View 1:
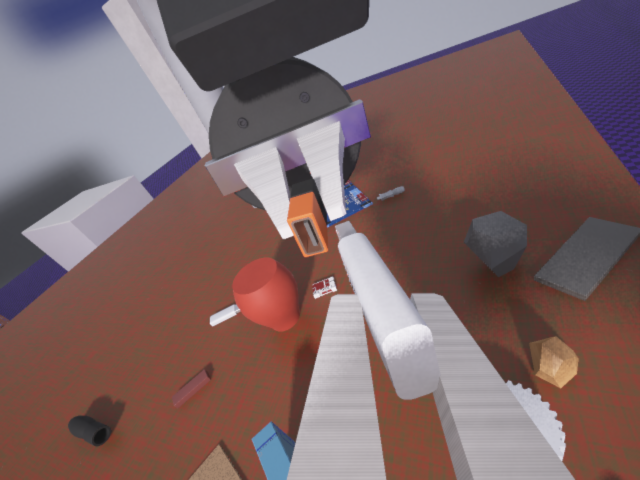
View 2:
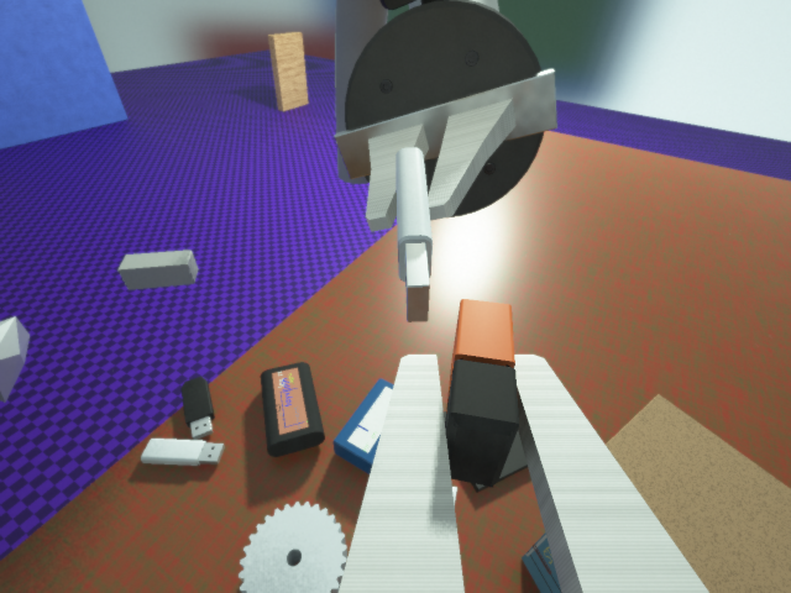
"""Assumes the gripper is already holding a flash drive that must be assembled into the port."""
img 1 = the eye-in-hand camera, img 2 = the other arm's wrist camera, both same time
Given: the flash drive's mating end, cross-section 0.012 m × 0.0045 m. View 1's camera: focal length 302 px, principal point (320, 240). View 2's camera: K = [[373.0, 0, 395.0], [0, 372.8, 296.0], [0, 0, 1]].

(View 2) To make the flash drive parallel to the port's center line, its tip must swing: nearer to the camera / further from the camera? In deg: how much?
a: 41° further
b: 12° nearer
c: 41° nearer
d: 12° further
b
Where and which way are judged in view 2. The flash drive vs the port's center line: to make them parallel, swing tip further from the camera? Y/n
No
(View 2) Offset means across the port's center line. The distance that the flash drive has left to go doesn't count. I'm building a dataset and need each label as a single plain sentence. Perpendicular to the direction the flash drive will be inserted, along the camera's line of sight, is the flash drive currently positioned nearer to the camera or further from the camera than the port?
It is positioned further from the camera.
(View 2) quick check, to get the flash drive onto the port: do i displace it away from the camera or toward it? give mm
toward the camera, 0.7 mm
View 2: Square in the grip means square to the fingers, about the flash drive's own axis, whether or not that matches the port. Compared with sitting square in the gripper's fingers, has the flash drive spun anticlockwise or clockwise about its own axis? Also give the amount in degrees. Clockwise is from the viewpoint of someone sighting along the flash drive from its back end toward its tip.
Anticlockwise, 18°
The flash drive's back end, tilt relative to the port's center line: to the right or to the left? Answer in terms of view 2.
Left
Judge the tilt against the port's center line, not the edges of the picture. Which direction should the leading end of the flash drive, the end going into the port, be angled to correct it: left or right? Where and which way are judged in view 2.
left
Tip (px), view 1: (347, 241)
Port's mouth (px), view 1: (308, 236)
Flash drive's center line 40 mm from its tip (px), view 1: (396, 332)
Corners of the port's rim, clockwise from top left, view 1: (292, 223), (309, 218), (322, 249), (307, 253)
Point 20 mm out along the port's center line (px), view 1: (305, 283)
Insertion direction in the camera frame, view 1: [0.00, -0.62, 0.79]
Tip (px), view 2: (417, 305)
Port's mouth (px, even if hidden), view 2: (479, 333)
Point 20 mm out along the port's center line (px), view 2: (481, 270)
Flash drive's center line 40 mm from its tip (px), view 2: (410, 187)
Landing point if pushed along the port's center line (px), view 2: (412, 326)
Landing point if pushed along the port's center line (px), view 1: (346, 228)
